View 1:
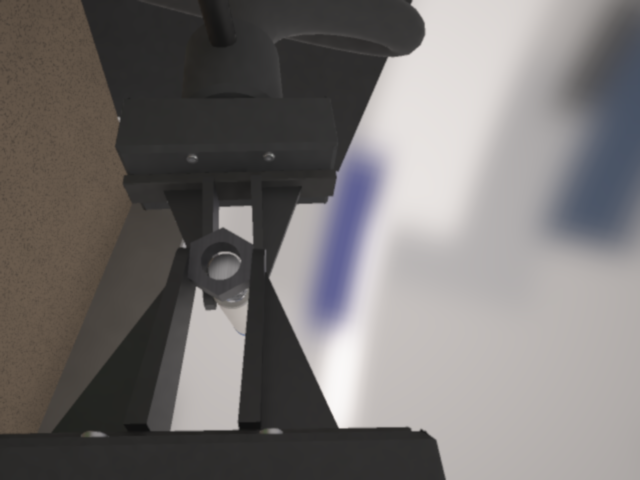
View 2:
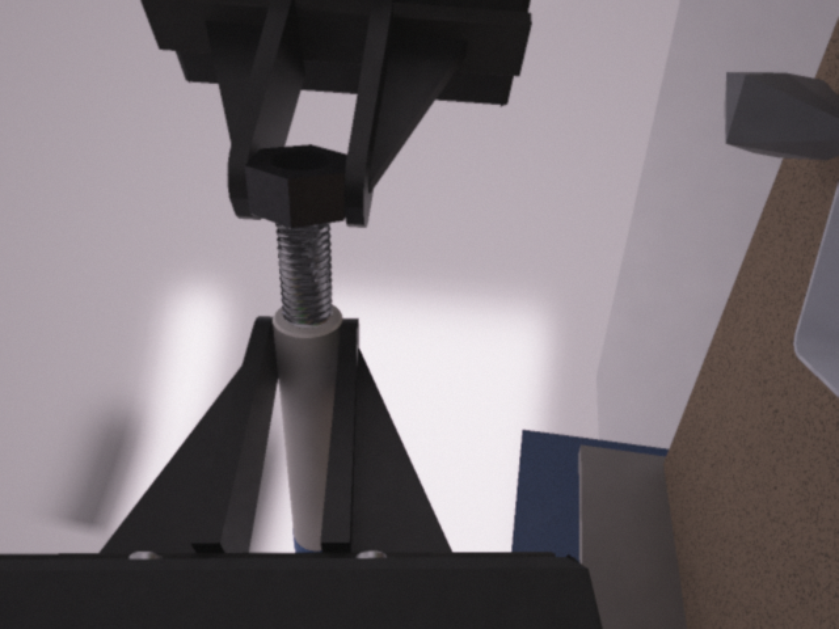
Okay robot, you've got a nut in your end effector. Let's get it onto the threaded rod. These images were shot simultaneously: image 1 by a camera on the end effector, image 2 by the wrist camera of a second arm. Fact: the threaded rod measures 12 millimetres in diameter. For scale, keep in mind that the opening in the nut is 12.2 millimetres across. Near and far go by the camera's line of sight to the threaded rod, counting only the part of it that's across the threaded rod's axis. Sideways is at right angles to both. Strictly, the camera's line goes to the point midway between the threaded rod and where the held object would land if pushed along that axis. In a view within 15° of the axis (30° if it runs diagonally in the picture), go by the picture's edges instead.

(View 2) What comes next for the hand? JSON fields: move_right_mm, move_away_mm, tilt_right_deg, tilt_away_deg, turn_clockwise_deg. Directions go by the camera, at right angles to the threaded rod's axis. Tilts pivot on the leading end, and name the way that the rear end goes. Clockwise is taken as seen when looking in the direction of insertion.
{"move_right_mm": -0.1, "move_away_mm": 0.0, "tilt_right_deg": 0, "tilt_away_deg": 0, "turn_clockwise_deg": 0}
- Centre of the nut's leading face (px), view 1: [224, 269]
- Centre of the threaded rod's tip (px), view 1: [224, 269]
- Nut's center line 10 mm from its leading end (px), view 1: [220, 260]
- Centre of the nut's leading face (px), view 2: [302, 207]
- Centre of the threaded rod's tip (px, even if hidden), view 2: [302, 208]
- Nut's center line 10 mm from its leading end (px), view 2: [300, 161]
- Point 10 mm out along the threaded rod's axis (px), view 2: [299, 161]
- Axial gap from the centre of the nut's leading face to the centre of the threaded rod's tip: 0.2 mm
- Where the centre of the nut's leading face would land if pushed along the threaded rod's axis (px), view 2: [302, 208]
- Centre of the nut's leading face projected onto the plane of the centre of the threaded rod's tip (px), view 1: [224, 269]
